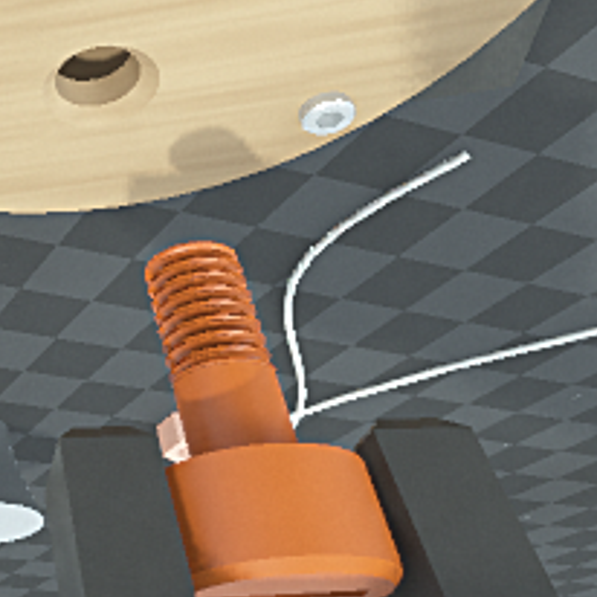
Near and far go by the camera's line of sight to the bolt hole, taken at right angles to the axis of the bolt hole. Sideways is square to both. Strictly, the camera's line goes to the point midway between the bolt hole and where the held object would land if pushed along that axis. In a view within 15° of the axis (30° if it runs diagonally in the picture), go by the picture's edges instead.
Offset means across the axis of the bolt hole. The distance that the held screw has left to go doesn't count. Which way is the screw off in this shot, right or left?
It's off to the right.
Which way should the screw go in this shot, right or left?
It should go left.
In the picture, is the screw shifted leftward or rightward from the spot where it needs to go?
It's shifted rightward.
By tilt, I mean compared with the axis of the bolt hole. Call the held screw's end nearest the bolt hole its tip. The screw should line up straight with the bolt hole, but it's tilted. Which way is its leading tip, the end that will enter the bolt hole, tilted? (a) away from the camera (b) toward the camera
b
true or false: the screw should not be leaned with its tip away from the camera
false
